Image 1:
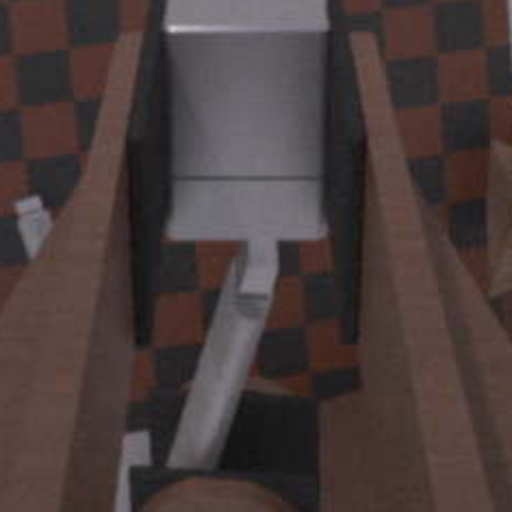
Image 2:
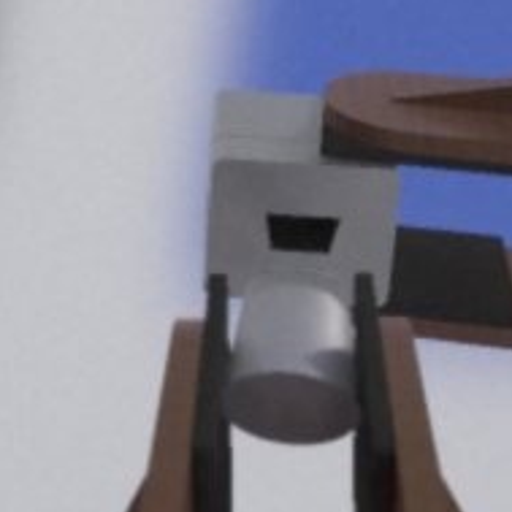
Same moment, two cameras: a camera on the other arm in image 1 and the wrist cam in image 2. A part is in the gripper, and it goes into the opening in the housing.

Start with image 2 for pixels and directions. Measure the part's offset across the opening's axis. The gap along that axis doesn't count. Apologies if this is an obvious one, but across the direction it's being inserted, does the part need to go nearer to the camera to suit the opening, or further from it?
nearer

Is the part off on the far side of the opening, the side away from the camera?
Yes

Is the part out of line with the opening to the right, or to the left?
left

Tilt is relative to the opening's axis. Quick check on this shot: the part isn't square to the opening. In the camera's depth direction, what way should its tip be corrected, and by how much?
Toward the camera, 16°
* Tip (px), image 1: x=262, y=246
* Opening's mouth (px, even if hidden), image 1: x=246, y=183
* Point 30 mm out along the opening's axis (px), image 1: x=246, y=404
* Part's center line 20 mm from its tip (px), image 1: x=220, y=375
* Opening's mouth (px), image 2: x=301, y=233
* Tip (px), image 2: x=297, y=284
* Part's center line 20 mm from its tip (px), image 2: x=294, y=329
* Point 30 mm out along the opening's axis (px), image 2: x=319, y=372
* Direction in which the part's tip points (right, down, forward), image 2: [0.05, -0.03, 1.00]
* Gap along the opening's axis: 9 mm
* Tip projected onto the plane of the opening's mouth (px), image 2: x=293, y=249
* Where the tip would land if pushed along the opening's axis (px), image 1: x=263, y=180
